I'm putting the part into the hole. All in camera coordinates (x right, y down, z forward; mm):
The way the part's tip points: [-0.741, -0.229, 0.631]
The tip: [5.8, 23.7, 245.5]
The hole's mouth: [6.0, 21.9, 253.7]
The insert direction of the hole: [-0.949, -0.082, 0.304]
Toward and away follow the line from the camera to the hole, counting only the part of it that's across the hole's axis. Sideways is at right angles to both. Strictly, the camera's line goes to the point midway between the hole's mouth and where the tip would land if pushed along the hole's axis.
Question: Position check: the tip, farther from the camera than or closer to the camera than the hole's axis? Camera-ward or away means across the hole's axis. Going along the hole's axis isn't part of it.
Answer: Closer
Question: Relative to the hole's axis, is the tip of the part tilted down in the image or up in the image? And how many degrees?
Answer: 11 degrees up
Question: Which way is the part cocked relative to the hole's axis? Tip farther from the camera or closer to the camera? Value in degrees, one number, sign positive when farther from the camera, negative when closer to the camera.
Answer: 21
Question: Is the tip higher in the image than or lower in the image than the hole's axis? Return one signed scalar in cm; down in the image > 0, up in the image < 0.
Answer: 0.25
